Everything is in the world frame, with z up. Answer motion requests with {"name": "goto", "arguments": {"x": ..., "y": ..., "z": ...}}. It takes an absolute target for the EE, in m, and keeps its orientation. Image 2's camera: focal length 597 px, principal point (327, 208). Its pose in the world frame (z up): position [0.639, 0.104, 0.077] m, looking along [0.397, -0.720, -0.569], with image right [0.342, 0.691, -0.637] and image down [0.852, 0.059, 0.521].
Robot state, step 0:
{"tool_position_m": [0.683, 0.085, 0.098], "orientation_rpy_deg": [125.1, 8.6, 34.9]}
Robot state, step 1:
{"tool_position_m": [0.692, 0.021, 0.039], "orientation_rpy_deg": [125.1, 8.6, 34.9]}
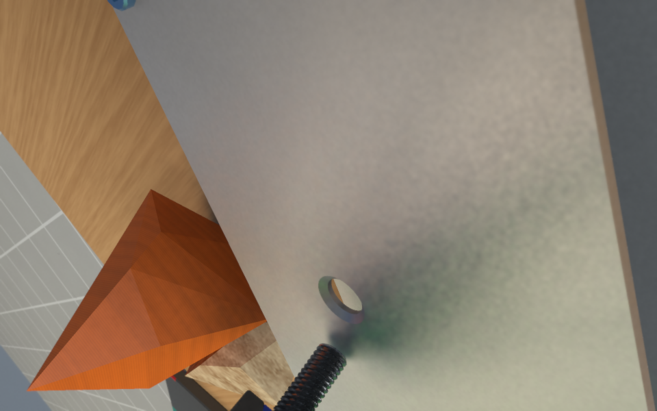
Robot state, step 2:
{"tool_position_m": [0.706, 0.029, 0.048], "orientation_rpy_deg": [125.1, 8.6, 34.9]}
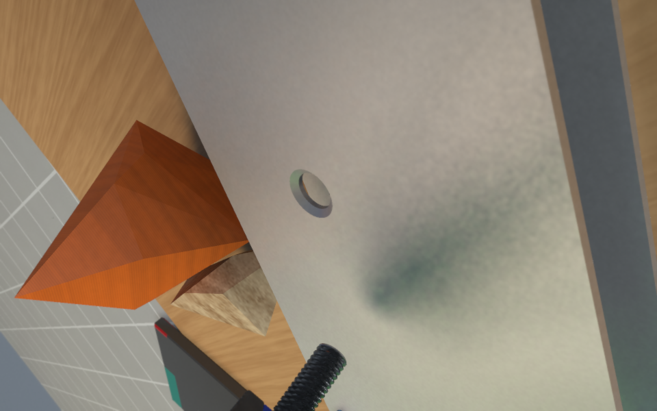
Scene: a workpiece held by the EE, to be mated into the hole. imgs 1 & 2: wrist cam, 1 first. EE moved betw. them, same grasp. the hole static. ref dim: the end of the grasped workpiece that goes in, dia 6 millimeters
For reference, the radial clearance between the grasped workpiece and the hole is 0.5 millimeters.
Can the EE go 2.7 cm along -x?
{"name": "goto", "arguments": {"x": 0.679, "y": 0.029, "z": 0.048}}
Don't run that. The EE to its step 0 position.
{"name": "goto", "arguments": {"x": 0.683, "y": 0.085, "z": 0.098}}
